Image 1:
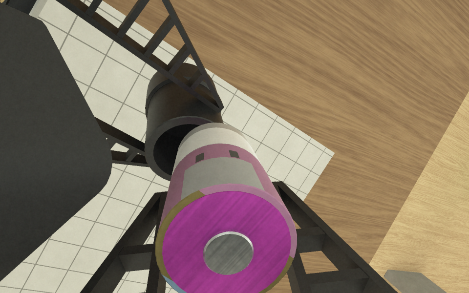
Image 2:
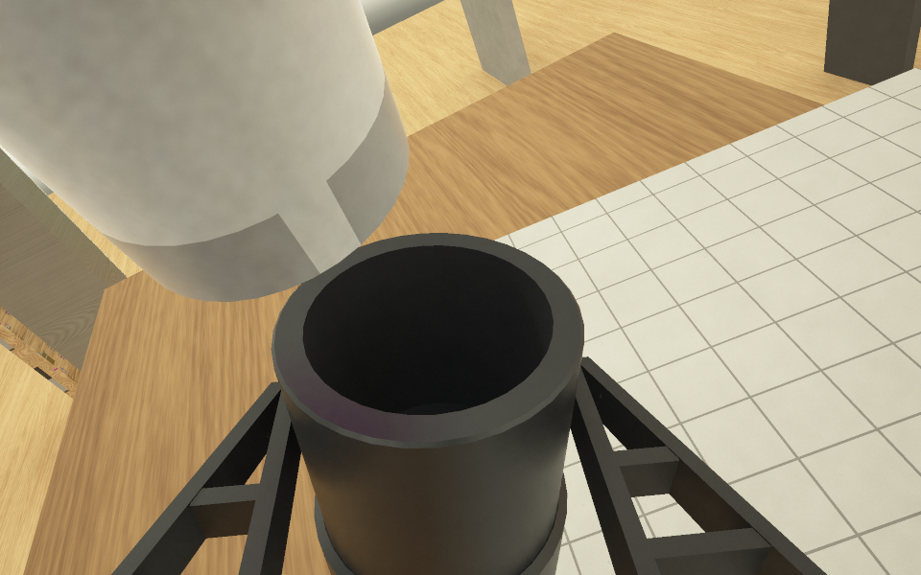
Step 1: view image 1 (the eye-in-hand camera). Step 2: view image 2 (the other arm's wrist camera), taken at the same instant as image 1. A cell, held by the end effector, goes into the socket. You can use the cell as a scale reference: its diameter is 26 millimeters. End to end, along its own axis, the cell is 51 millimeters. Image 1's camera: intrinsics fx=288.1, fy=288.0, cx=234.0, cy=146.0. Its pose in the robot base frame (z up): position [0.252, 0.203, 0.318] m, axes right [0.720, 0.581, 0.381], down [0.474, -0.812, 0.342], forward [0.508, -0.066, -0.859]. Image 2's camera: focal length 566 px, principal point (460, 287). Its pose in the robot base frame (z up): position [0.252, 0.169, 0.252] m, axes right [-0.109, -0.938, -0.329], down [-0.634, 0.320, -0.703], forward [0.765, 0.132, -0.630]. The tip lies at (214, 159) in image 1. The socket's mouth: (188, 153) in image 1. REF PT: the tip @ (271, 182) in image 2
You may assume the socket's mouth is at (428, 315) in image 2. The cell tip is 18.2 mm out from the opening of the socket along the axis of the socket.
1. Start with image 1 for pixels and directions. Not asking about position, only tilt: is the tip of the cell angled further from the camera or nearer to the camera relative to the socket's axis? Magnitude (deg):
Further, 19.9°
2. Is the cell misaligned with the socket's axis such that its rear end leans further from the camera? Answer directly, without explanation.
No
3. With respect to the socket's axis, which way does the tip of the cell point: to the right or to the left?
Right
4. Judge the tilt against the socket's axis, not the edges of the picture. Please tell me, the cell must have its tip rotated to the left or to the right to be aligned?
To the left.
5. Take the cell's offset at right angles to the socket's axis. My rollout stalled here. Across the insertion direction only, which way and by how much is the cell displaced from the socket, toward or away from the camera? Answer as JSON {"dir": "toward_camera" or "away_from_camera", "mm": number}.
{"dir": "toward_camera", "mm": 9.5}
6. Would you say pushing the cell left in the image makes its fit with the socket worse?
No
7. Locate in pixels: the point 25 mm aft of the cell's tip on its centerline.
(219, 190)
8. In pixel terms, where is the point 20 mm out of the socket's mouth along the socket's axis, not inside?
(192, 186)
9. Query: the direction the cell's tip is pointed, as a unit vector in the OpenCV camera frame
[-0.11, -0.29, 0.95]
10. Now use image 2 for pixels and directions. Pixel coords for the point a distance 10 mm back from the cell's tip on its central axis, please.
(211, 91)
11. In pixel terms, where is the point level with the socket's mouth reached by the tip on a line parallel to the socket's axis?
(309, 328)
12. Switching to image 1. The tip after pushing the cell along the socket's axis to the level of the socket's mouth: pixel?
(208, 130)
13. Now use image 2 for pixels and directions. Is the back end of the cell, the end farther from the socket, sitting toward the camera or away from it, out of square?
Toward the camera
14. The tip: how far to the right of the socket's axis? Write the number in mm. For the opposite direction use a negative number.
-13.3
